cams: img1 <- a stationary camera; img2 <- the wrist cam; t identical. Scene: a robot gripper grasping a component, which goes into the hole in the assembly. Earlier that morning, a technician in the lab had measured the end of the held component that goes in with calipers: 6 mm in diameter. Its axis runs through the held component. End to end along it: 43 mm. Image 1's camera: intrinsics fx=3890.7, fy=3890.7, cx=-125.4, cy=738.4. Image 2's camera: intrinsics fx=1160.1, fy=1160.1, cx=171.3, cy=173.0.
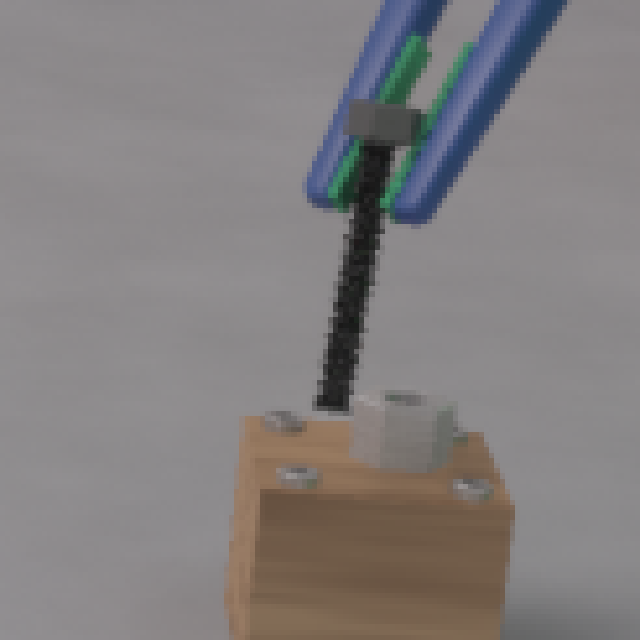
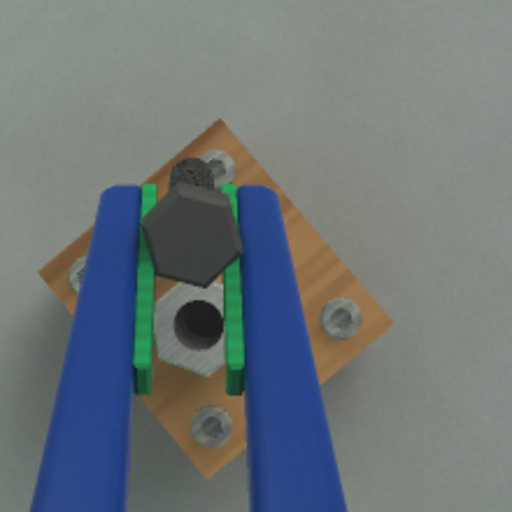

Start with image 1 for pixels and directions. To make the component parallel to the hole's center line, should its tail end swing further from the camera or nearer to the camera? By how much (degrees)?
11.9 deg nearer
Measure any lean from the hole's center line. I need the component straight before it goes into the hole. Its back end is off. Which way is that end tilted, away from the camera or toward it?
Away from the camera.
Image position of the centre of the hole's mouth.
[406, 398]
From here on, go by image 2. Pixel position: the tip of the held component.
[191, 177]
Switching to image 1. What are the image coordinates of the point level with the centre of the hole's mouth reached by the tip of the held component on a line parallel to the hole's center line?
[329, 423]
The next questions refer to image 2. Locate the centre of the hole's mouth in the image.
[198, 325]
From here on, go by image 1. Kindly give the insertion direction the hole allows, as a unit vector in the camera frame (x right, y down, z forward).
[-0.07, 0.93, 0.35]
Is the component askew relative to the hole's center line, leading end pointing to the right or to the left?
left
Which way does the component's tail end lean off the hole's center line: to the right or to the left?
right
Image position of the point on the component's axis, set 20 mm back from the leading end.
[357, 268]
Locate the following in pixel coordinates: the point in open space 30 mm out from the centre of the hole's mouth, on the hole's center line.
[431, 190]
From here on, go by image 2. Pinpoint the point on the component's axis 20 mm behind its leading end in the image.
[191, 202]
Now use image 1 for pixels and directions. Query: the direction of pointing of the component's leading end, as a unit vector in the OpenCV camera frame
[-0.17, 0.97, 0.16]
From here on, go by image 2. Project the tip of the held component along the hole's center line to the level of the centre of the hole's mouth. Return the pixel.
[192, 178]
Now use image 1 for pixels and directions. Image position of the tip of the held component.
[331, 411]
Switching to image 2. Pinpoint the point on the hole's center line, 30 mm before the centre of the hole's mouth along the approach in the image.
[186, 341]
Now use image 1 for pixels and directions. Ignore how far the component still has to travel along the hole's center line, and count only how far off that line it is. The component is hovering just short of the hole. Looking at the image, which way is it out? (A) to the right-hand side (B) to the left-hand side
B
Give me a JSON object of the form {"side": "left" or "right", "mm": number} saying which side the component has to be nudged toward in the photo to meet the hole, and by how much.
{"side": "right", "mm": 10.2}
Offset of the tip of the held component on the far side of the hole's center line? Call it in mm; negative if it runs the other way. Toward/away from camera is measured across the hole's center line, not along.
-17.5
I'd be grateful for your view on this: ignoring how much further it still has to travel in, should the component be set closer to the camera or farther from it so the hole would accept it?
farther
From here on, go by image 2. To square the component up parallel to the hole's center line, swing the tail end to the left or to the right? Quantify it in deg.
2.9 deg left
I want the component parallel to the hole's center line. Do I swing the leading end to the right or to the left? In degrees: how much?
2.9 deg right
